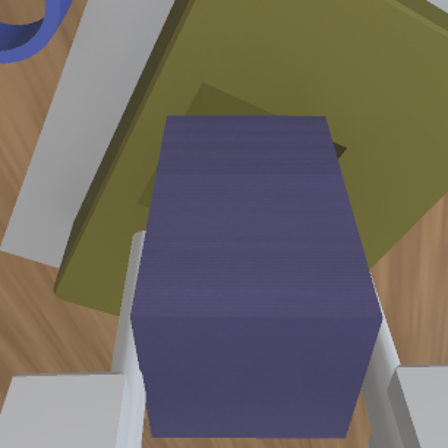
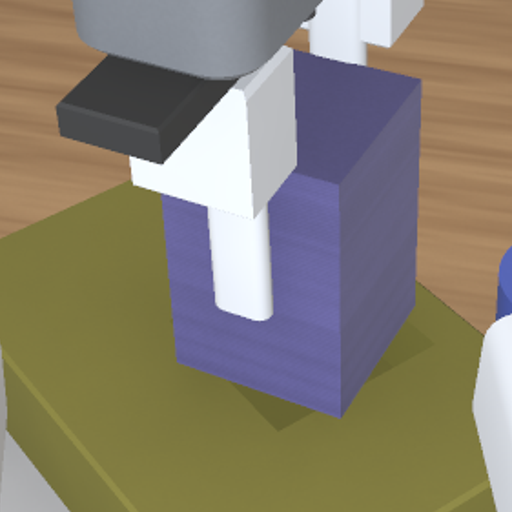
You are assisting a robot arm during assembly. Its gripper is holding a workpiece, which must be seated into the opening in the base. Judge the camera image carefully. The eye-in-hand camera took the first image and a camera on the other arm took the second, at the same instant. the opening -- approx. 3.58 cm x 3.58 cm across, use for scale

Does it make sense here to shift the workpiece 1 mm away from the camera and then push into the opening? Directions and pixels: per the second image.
Not yet. Twist the workpiece 27° clockwise, as seen from its rear end. Then make that move, and slide it straight in.

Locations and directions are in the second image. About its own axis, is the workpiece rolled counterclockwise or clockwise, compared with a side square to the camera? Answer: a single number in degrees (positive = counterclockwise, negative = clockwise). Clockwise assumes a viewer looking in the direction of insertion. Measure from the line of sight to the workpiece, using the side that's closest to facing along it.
-27
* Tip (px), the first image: (244, 178)
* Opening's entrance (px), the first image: (238, 176)
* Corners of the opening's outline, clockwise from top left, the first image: (202, 82), (347, 148), (265, 250), (136, 203)
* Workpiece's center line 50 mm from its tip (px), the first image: (251, 379)
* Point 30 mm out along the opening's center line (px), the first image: (246, 276)
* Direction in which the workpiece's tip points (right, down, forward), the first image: [0.00, -0.62, 0.78]
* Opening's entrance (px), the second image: (299, 332)
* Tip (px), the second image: (297, 333)
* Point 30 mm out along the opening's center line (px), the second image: (294, 208)
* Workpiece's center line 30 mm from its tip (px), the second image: (293, 206)
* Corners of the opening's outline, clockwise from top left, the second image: (168, 320), (318, 245), (435, 344), (278, 431)
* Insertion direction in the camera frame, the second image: [0.08, 0.79, 0.61]
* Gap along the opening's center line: 1 mm
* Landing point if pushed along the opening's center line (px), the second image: (297, 336)
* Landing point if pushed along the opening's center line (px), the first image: (243, 176)
